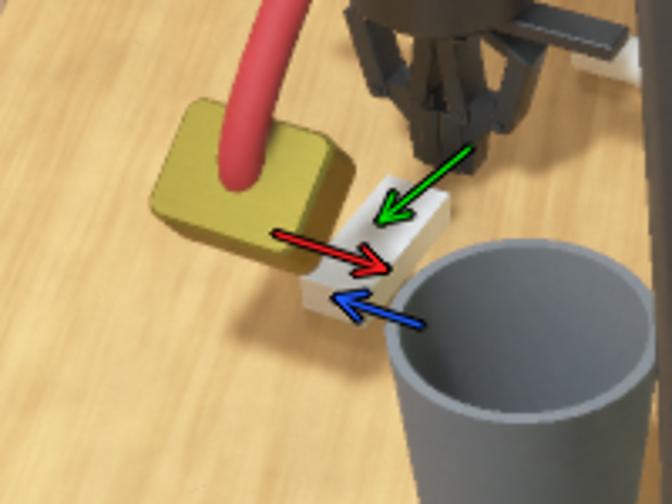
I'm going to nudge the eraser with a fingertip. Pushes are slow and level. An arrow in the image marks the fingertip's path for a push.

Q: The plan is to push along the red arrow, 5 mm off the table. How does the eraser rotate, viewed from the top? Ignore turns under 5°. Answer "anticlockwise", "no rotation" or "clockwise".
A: anticlockwise

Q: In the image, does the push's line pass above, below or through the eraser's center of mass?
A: Below it

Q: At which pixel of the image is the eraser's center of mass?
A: [377, 249]

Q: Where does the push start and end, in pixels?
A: From [275, 233] to [384, 268]
